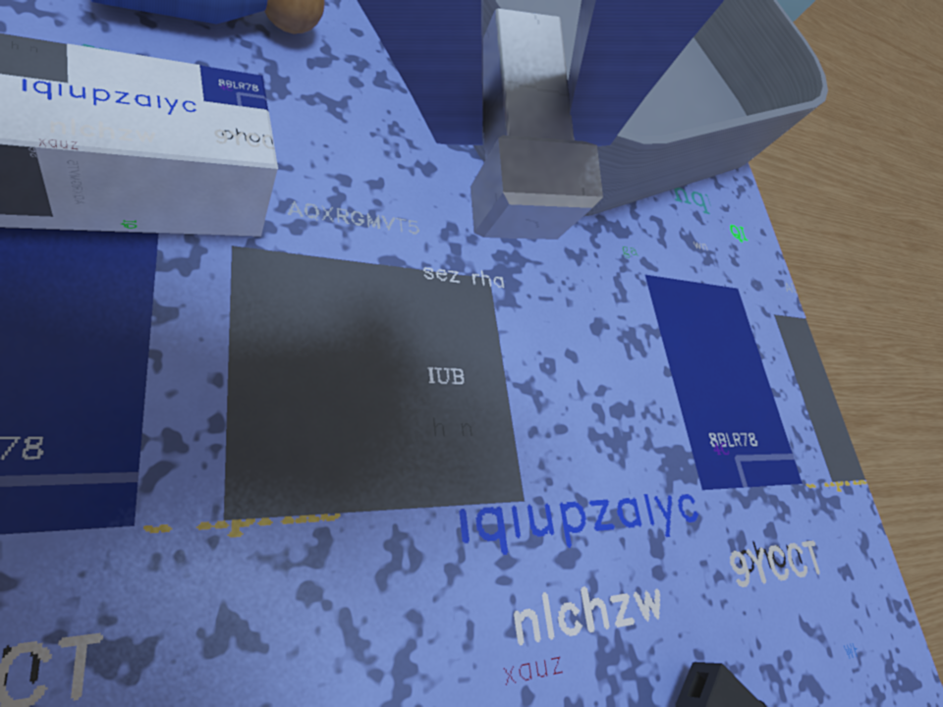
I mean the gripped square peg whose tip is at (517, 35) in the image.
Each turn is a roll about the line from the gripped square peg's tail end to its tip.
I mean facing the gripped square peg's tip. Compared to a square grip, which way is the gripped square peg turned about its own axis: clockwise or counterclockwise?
Counterclockwise
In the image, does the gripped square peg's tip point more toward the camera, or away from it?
Away
